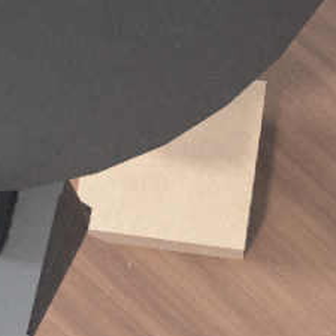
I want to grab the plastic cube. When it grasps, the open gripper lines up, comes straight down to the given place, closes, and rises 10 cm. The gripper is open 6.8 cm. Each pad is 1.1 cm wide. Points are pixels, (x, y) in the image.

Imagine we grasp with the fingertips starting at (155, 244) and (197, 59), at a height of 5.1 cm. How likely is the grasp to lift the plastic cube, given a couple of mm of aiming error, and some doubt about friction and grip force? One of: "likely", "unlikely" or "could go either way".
could go either way
